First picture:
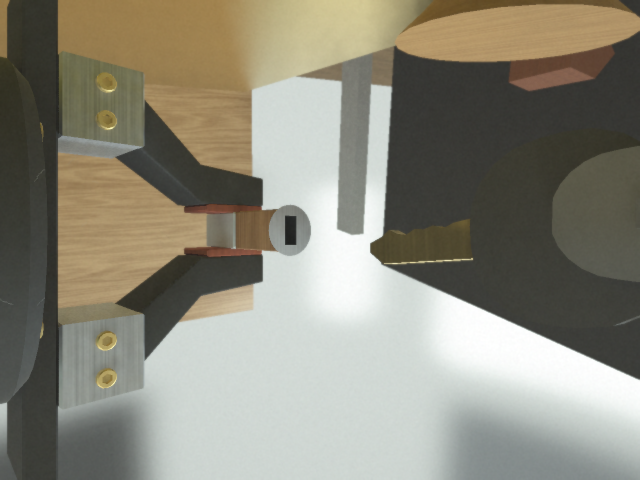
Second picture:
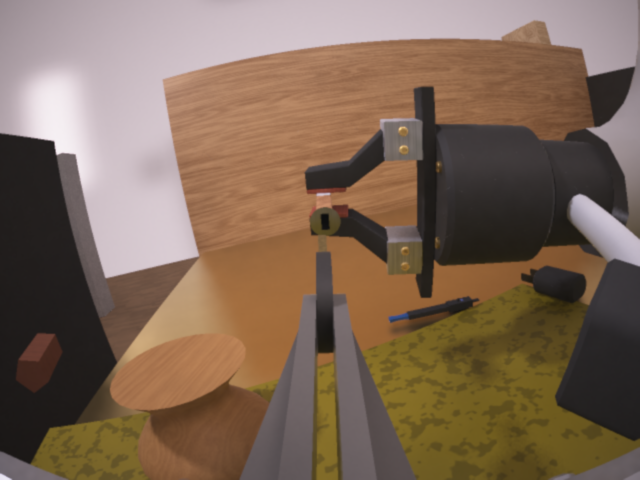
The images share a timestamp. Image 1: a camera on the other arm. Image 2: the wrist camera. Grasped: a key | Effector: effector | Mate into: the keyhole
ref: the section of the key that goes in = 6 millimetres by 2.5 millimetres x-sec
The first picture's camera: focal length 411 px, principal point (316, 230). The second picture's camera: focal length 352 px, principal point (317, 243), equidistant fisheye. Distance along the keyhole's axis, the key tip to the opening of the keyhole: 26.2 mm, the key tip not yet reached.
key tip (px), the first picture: (374, 248)
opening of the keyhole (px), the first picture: (290, 230)
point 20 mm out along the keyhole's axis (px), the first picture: (348, 230)
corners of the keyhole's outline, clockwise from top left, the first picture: (284, 215), (296, 215), (296, 244), (284, 245)
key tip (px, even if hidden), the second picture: (322, 239)
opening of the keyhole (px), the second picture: (325, 221)
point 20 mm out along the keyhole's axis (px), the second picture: (325, 241)
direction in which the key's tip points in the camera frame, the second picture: [-0.01, -0.48, 0.88]
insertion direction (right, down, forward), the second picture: [0.01, -0.38, 0.92]
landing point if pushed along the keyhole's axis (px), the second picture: (321, 213)
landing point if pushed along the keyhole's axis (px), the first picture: (294, 244)
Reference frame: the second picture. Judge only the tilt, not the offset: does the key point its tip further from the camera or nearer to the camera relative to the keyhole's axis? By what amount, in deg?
nearer, 6°
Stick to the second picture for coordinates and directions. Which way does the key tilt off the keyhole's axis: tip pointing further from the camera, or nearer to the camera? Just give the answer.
nearer
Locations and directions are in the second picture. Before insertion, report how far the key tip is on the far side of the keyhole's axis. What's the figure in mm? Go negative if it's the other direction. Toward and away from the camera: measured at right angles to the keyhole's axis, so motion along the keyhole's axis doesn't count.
-3
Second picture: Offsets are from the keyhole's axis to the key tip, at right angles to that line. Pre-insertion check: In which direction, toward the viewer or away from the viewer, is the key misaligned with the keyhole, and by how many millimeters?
Toward the viewer, 3 mm
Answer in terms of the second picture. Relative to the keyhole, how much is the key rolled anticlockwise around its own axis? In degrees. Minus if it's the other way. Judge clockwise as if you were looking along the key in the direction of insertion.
-4
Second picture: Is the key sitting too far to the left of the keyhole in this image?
Yes
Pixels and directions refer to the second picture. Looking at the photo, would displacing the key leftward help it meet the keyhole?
No
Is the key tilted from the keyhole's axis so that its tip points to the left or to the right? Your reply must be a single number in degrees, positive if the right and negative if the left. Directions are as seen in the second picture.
-1
